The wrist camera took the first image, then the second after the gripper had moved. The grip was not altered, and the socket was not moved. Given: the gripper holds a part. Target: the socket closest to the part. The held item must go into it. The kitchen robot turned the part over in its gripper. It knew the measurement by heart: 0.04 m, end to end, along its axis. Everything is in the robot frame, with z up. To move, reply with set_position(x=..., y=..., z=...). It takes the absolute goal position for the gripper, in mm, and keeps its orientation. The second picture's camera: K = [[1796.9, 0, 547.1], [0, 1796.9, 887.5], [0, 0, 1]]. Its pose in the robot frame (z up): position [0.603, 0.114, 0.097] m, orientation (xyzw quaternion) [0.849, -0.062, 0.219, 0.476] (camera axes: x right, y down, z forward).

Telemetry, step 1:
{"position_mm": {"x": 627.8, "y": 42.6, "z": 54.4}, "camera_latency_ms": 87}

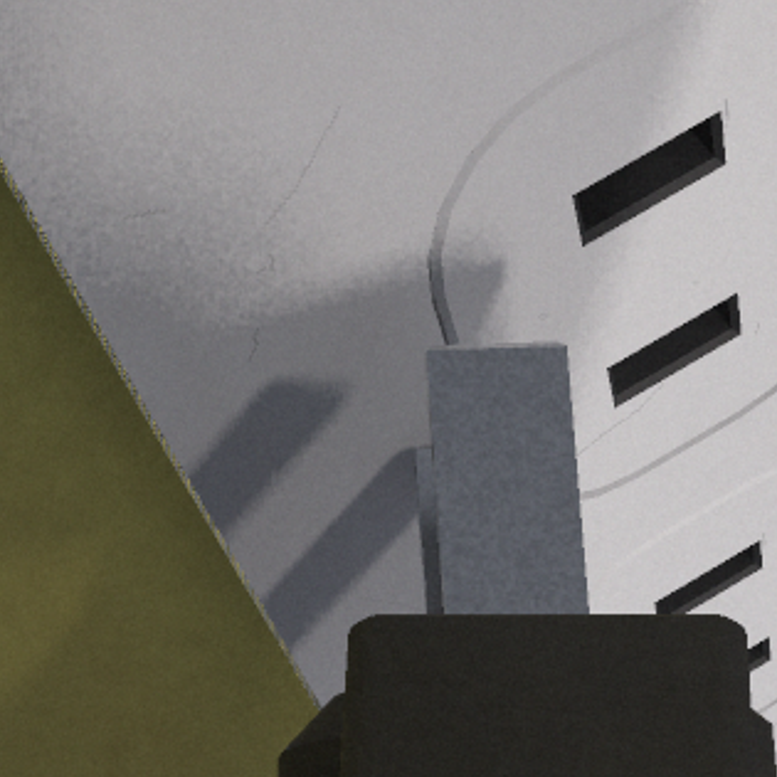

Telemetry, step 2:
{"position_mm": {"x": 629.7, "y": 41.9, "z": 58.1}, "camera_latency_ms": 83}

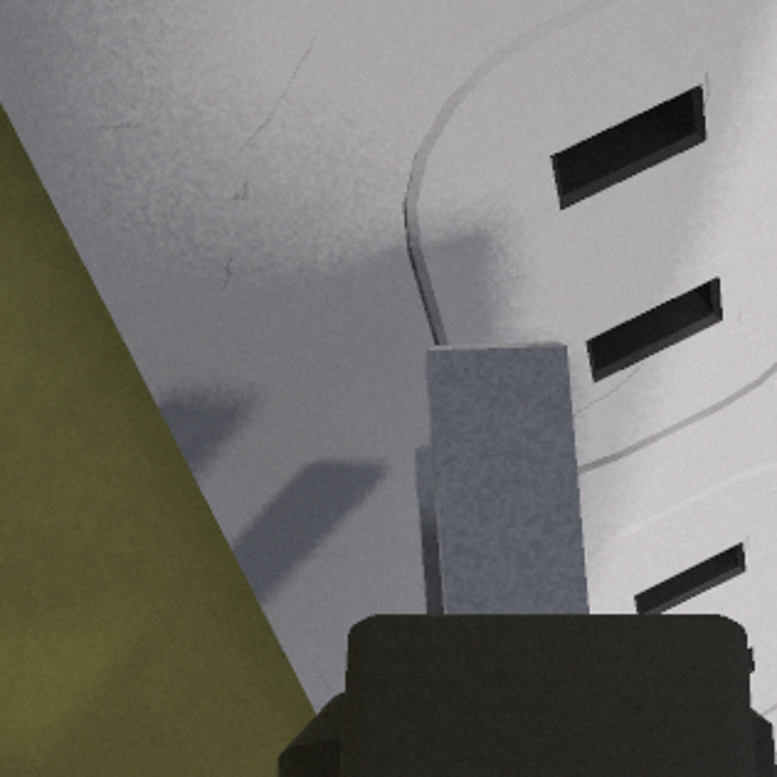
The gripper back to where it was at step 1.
set_position(x=627.8, y=42.6, z=54.4)
